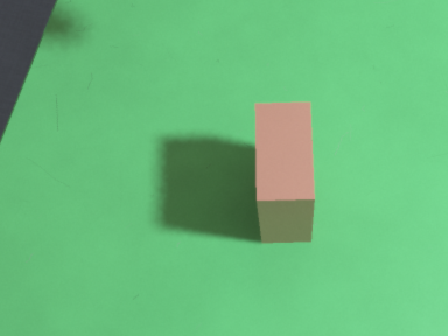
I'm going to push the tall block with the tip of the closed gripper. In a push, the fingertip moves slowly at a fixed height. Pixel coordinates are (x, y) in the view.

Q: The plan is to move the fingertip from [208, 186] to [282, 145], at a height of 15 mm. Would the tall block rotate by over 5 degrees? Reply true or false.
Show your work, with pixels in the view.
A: In the view, it goes mostly right.
The center of mass is at [284, 176]. Projected to the push's height, it's at [285, 190].
The push's line passes above the center of mass.
Pushing right, above the center of mass, turns it clockwise.
Answer: true
